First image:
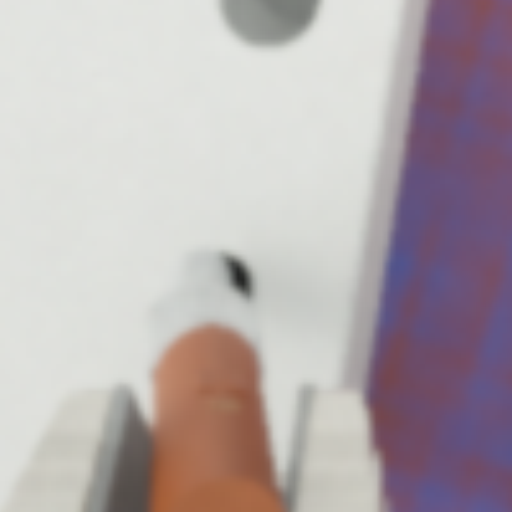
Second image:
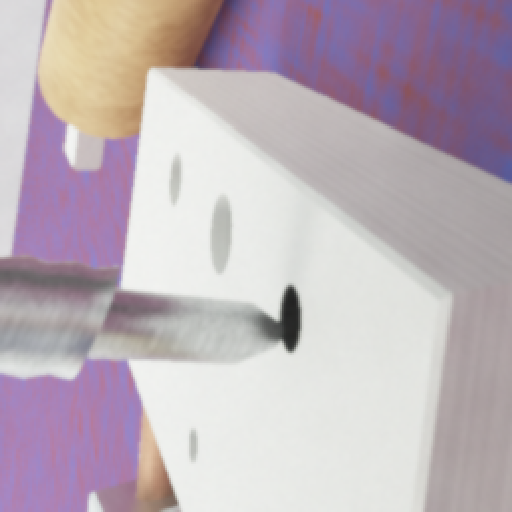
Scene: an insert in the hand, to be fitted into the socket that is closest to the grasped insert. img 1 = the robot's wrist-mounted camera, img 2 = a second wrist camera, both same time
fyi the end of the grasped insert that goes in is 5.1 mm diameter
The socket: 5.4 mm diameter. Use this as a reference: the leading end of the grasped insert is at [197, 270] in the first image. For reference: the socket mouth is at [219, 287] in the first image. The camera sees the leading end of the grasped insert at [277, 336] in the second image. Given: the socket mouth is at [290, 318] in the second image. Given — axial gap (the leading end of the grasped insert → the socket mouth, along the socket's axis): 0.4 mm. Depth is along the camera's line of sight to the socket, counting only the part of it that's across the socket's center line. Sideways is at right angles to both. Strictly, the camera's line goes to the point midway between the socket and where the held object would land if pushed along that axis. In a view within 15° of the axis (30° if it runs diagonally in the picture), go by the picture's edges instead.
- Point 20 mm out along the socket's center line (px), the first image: [152, 375]
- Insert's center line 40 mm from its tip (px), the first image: [212, 451]
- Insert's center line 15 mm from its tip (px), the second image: [75, 320]
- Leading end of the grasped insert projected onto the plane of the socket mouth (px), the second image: [283, 335]
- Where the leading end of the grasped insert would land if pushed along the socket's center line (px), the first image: [198, 268]

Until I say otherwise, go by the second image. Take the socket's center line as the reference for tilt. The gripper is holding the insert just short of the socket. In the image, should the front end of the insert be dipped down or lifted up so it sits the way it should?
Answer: up

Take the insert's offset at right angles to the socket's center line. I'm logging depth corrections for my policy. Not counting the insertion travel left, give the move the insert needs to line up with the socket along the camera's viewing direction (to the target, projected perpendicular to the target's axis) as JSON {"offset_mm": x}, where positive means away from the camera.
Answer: {"offset_mm": -2}

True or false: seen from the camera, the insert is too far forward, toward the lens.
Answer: False
